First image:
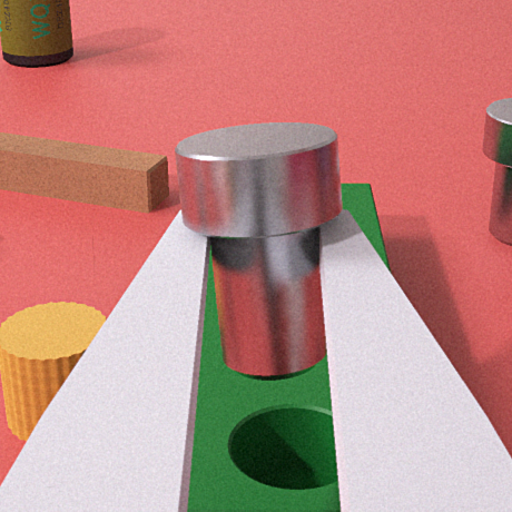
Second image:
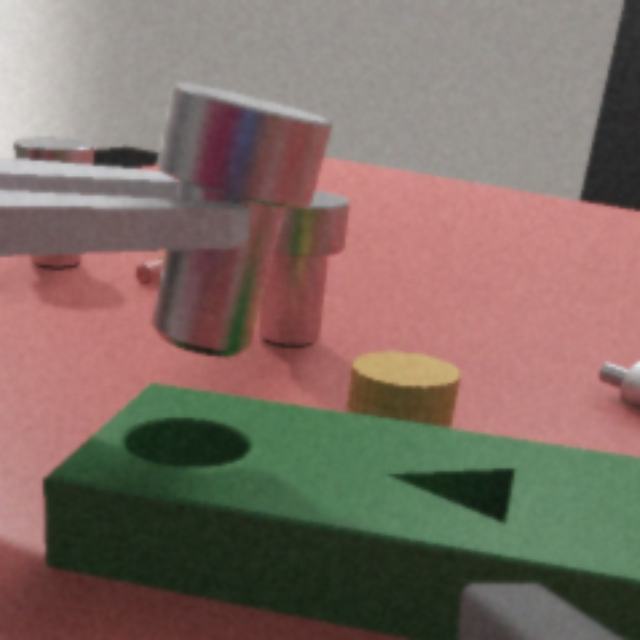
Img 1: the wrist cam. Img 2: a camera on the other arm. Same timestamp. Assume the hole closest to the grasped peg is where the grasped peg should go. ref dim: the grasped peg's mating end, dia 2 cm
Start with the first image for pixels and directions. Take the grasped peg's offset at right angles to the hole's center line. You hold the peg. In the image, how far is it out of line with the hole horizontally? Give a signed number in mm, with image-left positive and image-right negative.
+4.0 mm

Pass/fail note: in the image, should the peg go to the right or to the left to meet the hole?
To the right

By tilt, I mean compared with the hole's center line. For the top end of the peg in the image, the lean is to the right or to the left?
left

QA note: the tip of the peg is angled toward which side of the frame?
Right

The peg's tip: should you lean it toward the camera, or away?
away
